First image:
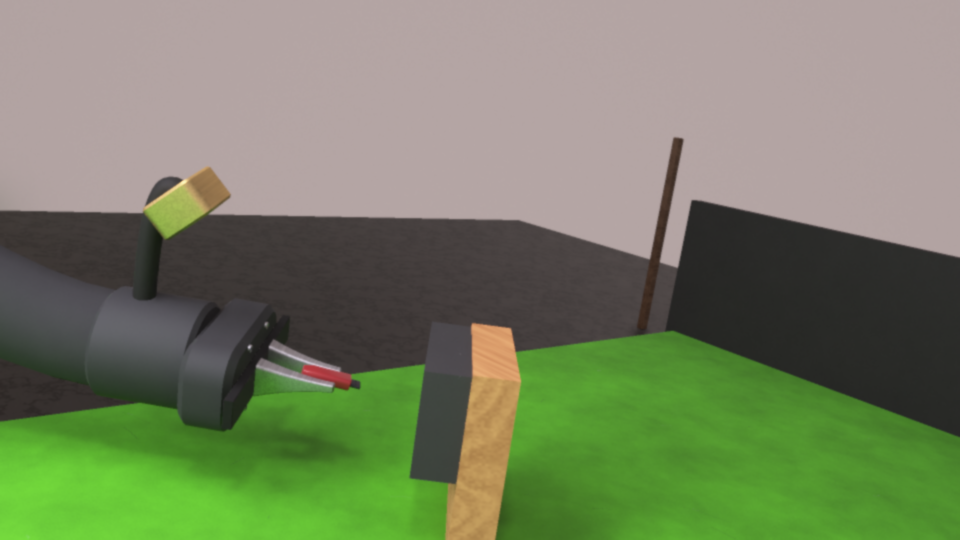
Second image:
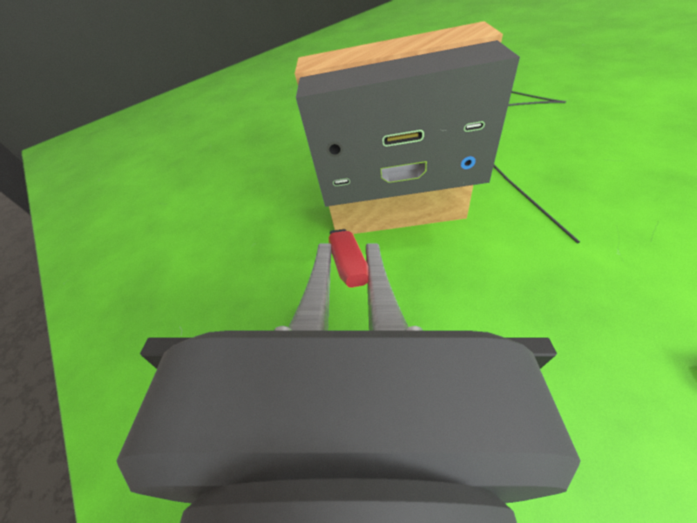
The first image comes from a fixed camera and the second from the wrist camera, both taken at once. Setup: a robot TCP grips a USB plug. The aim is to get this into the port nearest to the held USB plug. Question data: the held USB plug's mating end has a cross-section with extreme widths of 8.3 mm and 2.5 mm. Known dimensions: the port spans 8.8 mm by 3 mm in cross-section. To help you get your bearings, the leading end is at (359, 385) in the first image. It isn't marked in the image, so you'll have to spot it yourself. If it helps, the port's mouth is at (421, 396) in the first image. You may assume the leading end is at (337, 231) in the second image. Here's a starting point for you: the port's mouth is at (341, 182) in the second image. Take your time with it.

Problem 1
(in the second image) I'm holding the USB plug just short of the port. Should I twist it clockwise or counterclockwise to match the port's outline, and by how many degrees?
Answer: Counterclockwise, 9 degrees.

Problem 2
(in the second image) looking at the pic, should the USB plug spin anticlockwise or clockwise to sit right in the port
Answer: anticlockwise

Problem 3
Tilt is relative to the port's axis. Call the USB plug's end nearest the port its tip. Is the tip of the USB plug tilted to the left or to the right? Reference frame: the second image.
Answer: The tip is tilted to the left.

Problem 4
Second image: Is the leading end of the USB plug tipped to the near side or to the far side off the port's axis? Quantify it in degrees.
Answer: Far side, 14 degrees

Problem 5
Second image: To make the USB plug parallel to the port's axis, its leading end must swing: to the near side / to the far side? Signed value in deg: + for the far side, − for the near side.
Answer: -14

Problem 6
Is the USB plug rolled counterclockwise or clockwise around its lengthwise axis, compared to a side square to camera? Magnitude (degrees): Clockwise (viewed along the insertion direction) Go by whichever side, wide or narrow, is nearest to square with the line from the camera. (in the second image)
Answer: Clockwise, 16 degrees

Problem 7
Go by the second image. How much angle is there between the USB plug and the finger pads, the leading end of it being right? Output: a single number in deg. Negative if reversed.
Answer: -13

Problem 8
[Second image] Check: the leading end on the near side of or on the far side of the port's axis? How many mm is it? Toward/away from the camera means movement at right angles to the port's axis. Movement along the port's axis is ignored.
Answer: Near side, 1 mm

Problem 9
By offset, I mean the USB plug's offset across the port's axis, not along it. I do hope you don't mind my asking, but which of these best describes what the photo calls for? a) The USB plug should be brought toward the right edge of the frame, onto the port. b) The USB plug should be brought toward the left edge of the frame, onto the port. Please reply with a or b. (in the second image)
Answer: a

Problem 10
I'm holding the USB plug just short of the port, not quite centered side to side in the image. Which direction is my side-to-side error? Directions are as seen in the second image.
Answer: Leftward.
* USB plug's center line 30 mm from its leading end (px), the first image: (315, 373)
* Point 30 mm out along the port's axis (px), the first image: (375, 390)
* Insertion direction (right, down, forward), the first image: [0.99, 0.14, 0.05]
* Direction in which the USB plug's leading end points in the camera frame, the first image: [0.91, 0.29, 0.30]
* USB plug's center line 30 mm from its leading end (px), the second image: (352, 268)
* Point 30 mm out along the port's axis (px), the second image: (342, 217)
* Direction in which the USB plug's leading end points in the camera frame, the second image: [-0.22, -0.56, 0.80]
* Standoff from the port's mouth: 41 mm
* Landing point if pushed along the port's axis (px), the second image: (336, 181)
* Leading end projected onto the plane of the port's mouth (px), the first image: (422, 393)
